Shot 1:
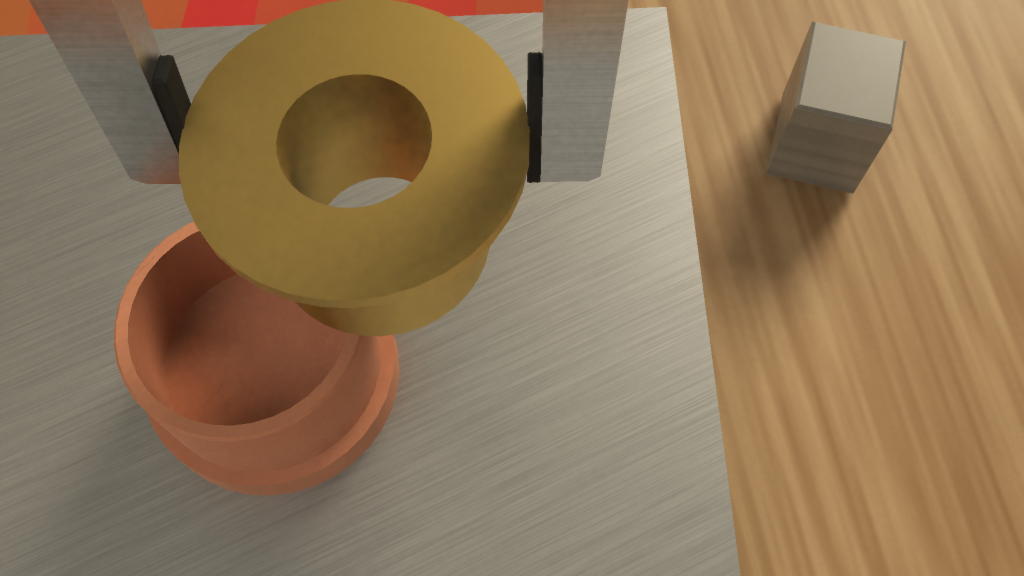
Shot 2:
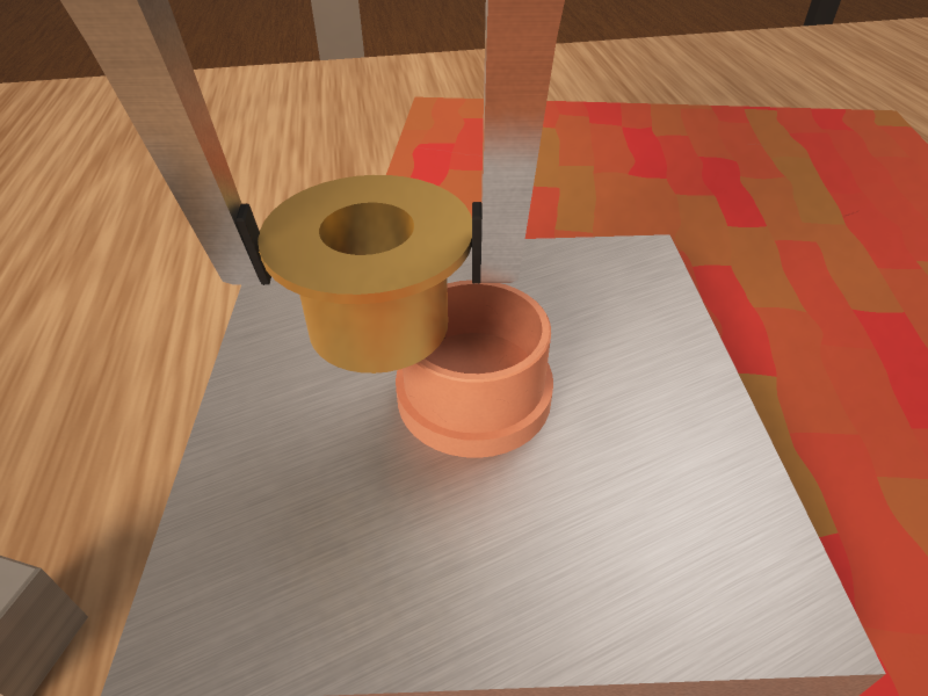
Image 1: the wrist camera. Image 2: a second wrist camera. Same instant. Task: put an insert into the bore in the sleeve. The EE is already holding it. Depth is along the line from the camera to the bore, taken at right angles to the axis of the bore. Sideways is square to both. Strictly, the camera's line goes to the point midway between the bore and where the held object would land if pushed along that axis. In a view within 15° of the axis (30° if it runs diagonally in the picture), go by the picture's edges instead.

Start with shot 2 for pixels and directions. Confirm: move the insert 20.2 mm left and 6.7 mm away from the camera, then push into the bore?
Not yet. That move goes the wrong way. Shift the insert 20.2 mm right and 6.7 mm away from the camera. Then slide it straight in.
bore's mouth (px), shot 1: [239, 317]
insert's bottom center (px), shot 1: [381, 234]
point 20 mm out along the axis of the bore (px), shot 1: [194, 252]
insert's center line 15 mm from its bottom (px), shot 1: [364, 175]
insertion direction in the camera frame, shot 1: [0.02, 0.40, 0.91]
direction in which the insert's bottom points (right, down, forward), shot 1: [0.02, 0.40, 0.91]
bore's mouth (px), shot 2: [474, 325]
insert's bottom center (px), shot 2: [378, 323]
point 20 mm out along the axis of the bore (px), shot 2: [475, 250]
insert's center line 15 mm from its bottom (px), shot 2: [371, 263]
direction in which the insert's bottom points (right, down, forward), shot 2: [0.01, 0.72, 0.69]
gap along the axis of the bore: 8.0 mm
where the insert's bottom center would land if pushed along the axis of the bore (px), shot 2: [382, 351]
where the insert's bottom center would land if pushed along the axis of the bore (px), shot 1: [389, 260]
